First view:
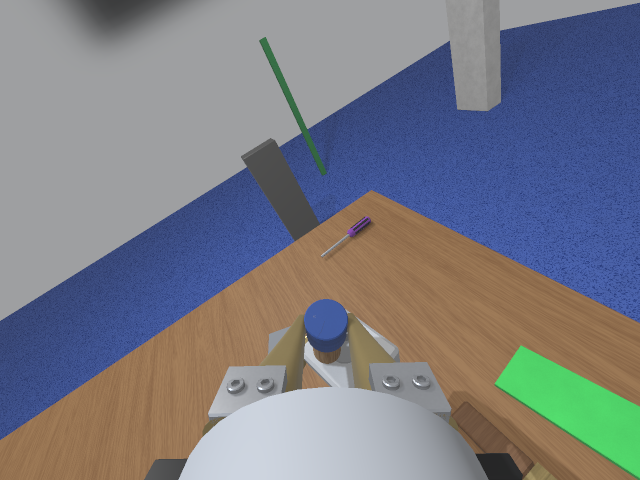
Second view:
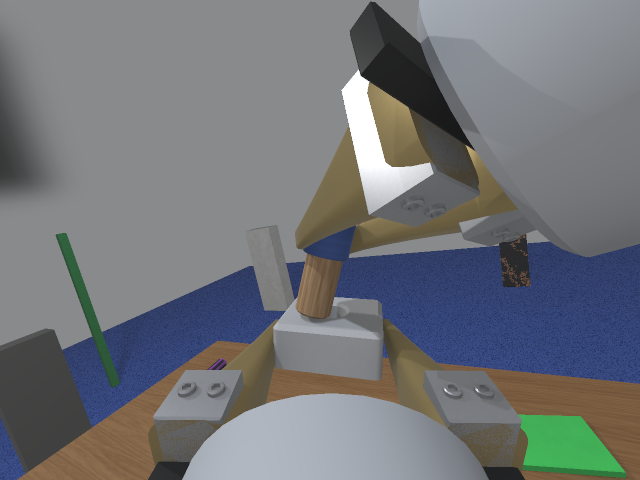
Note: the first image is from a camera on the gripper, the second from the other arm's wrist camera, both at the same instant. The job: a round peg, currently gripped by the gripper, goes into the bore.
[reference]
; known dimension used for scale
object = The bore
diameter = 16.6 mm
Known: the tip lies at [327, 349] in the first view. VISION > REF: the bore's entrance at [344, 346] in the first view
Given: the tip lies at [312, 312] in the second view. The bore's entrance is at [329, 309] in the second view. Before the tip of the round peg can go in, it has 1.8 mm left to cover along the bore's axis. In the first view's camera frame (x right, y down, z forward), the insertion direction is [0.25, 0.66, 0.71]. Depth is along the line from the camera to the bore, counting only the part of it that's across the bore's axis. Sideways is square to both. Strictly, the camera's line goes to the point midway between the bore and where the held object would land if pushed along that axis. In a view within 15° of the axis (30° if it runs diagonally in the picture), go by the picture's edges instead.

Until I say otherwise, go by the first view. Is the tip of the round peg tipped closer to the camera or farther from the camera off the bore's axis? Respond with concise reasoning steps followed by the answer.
Tip at [327, 349]
30 mm back along its center line: [326, 329]
If it were straight, that would be at [313, 326]
The difference has a component of 8.2 px closer to the camera
At about 1.81 px/mm, that's 8.2 / 1.81 = 4.5 mm
Its tail end leans asin(4.5 / 30) = 9° that way, so its tip points farther from the camera
Final answer: farther

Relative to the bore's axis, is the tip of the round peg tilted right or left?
left

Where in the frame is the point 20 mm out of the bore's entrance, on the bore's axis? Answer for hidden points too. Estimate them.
[337, 331]

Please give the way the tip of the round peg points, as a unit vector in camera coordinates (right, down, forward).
[0.03, 0.63, 0.77]

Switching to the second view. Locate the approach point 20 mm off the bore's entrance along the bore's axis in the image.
[329, 268]

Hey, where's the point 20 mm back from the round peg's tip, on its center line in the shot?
[322, 268]

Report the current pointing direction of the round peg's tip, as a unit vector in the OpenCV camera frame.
[-0.22, 0.97, 0.10]

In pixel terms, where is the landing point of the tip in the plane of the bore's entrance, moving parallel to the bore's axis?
[312, 316]

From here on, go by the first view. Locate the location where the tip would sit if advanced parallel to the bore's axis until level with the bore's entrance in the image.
[327, 351]

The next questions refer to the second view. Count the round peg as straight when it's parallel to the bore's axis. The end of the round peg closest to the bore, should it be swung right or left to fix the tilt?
It should be swung right.

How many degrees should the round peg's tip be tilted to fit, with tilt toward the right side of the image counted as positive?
13°

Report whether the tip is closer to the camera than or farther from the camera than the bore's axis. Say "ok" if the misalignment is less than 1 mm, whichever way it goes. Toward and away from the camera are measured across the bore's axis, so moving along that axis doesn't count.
closer
